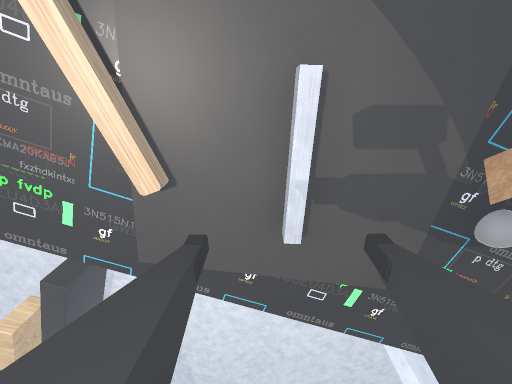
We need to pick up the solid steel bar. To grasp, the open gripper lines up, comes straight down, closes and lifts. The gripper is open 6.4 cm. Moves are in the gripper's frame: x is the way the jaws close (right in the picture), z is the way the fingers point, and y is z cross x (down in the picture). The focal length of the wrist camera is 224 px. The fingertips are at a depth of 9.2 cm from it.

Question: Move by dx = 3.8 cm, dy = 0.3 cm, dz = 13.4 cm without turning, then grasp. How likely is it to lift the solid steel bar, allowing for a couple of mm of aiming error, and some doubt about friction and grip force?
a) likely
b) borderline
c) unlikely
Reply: a
